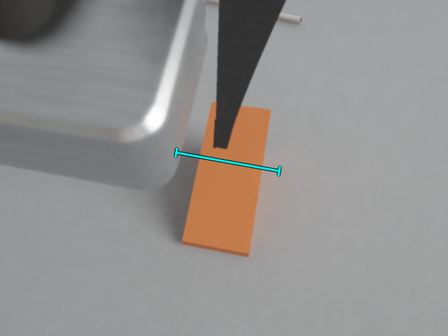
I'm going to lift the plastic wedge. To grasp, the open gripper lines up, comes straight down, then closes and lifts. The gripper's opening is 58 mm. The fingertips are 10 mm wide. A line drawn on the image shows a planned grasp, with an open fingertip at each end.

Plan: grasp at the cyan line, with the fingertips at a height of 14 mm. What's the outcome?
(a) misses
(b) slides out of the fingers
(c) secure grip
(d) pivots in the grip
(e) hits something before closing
c
